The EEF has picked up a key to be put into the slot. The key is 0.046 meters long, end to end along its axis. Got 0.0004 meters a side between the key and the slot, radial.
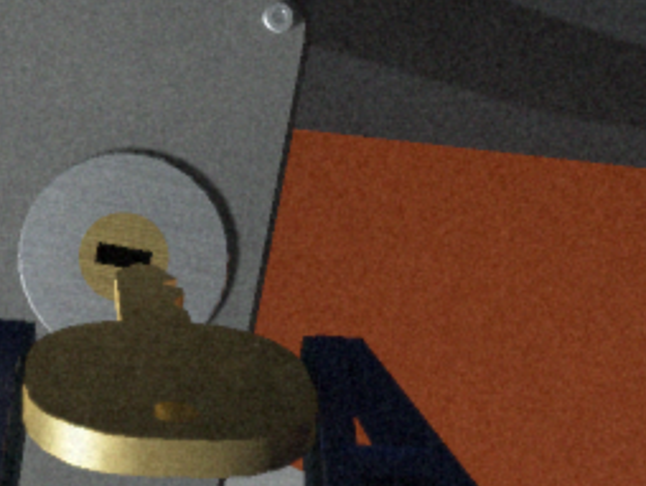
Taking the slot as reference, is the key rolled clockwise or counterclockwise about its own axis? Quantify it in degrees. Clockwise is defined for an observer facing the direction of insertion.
counterclockwise, 8 degrees

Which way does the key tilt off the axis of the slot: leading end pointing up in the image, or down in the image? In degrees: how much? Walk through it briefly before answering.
Leading end at x=145, y=273
30 mm back along its center line: x=164, y=378
If it were straight, that would be at x=146, y=302
The difference has a component of 76.5 px down in the image
At about 10.45 px/mm, that's 76.5 / 10.45 = 7.3 mm
Its back end leans asin(7.3 / 30) = 14° that way, so its leading end points up in the image
=> up, 14 degrees

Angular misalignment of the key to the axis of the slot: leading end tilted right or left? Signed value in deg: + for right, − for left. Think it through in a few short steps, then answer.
Leading end at x=145, y=273
30 mm back along its center line: x=164, y=378
If it were straight, that would be at x=146, y=302
The difference has a component of 18.6 px right
At about 10.54 px/mm, that's 18.6 / 10.54 = 1.8 mm
Its back end leans asin(1.8 / 30) = 3° that way, so its leading end points left
=> -3

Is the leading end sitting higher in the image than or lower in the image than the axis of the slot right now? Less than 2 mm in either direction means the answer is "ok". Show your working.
Leading end at x=145, y=273, slot at x=123, y=257
Gap along the axis ≈ 37.2 mm
Pushed straight in, it lands at x=145, y=251
Its miss has a component of 6.4 px up in the image
Scale that way ≈ 6.67 px/mm
Offset = 6.4 / 6.67 = 1.0 mm
=> ok
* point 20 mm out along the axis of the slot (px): x=121, y=269
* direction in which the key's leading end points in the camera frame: [-0.01, -0.30, 0.95]
